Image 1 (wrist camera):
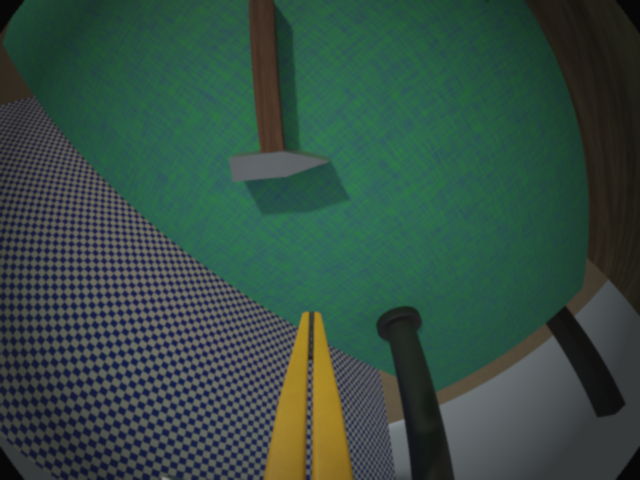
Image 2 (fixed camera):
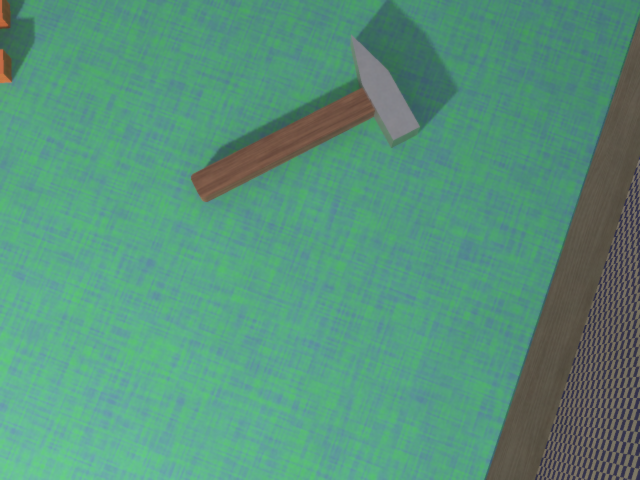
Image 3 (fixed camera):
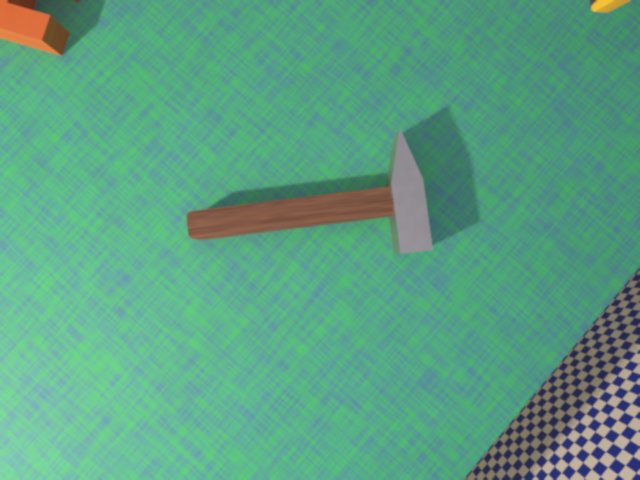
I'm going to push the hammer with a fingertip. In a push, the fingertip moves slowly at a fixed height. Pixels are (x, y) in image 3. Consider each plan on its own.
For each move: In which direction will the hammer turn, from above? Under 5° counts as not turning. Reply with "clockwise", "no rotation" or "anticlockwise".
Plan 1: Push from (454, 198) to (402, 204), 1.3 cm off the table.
no rotation
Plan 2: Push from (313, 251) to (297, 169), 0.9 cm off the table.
clockwise
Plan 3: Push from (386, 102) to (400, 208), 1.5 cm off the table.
clockwise
